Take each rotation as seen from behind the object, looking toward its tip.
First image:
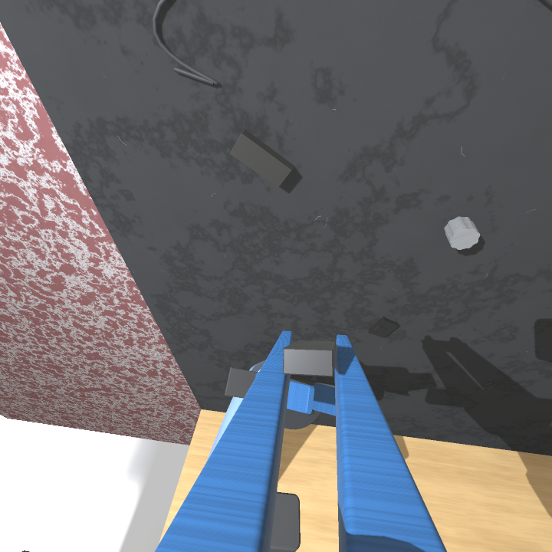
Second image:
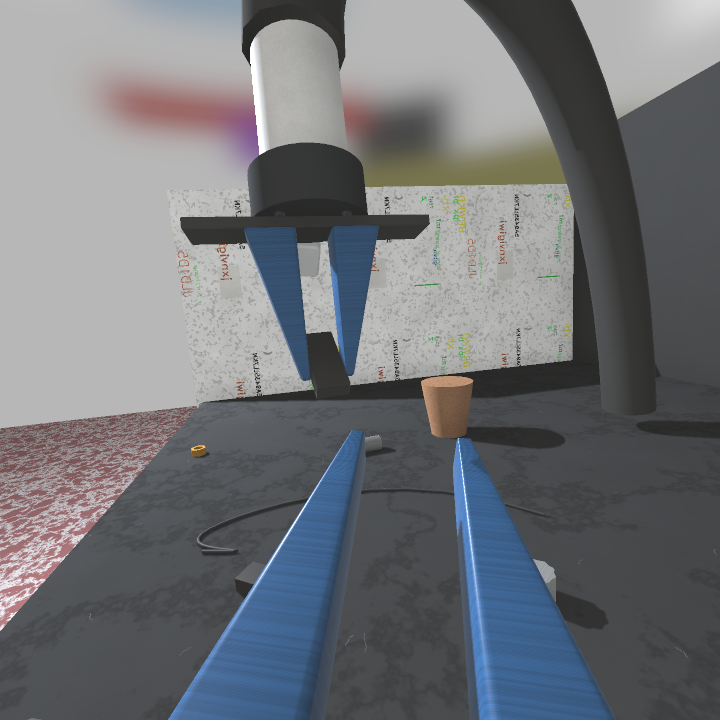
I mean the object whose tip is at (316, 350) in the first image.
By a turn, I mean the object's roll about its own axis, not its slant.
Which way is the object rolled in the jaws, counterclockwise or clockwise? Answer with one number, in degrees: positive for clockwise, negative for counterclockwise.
-3
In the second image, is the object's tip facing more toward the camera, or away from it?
toward
